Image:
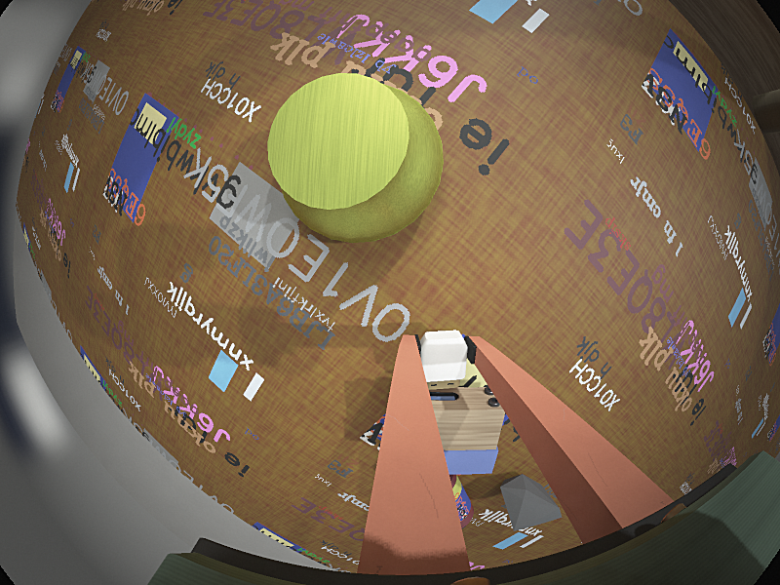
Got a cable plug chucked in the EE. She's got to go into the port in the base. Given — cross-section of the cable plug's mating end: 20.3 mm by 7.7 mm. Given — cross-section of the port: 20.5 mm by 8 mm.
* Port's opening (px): [440, 396]
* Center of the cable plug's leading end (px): [441, 384]
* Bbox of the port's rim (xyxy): [421, 392, 458, 400]
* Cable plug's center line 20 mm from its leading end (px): [442, 353]
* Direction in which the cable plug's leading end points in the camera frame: [0.06, 0.94, 0.32]
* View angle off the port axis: 57°
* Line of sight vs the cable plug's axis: 53°
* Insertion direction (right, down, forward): [0.00, 0.98, 0.22]
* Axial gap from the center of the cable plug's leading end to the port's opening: 7 mm
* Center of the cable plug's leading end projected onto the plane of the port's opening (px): [440, 396]
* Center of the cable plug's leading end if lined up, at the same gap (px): [441, 384]
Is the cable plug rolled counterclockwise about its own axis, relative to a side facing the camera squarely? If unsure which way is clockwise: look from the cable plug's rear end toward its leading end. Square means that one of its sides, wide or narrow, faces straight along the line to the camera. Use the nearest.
Yes
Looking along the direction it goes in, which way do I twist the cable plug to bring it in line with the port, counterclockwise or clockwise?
Twist it 6° clockwise.
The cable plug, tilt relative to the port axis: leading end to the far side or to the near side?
Far side
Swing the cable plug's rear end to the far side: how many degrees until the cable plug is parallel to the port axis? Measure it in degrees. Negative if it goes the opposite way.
7
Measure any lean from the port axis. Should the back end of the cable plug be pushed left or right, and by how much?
Right, 2°
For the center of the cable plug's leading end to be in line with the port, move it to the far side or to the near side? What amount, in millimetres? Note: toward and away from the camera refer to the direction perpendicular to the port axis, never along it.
0 mm
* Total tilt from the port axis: 7°
